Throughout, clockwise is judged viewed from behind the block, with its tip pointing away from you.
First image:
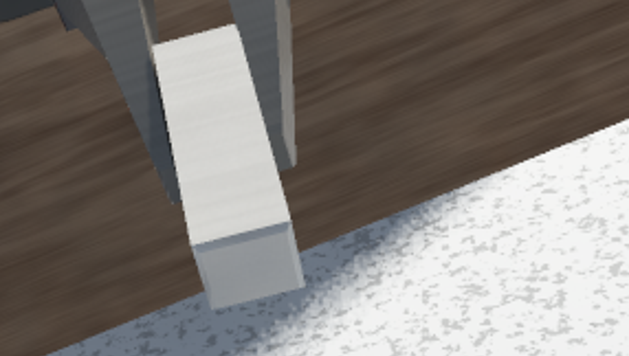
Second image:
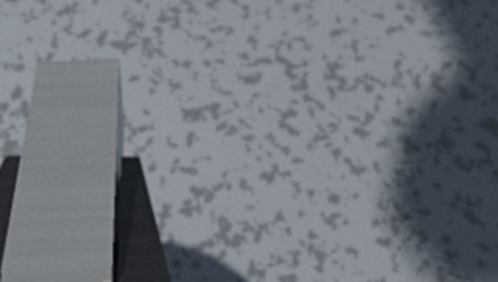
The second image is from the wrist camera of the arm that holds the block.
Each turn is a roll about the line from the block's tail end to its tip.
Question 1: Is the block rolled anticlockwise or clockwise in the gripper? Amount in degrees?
Anticlockwise, 4°

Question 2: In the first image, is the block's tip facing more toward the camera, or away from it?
Toward
